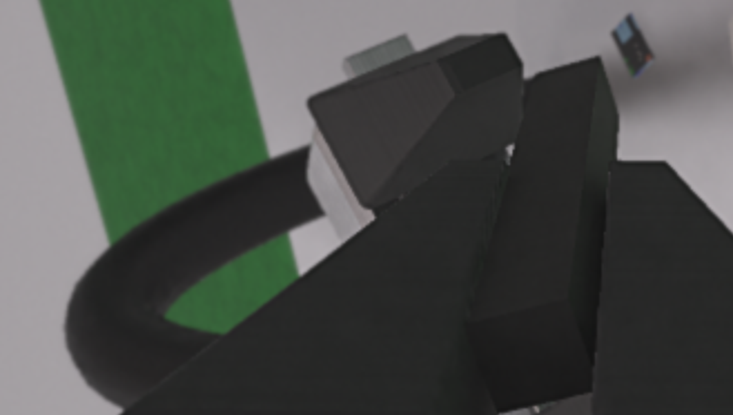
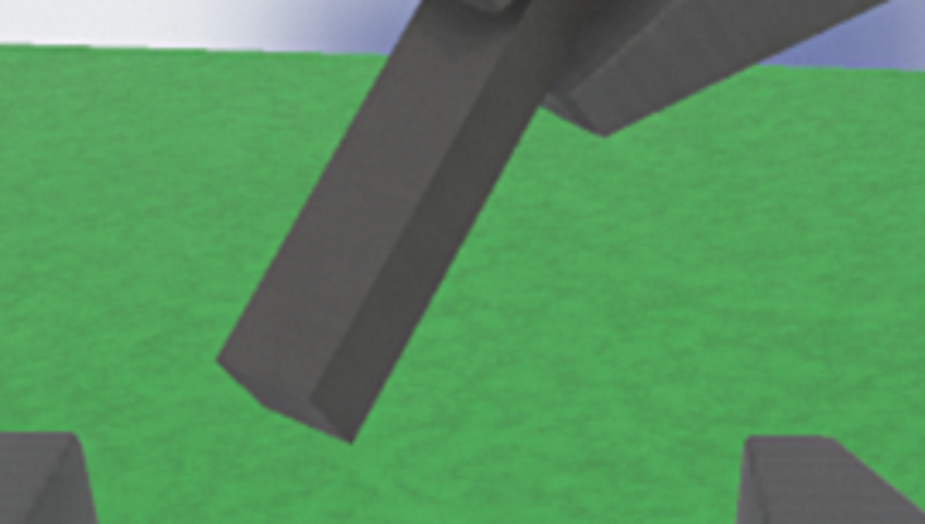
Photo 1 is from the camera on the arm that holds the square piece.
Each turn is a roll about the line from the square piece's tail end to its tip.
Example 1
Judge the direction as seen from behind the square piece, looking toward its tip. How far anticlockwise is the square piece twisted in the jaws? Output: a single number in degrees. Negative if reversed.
16.4
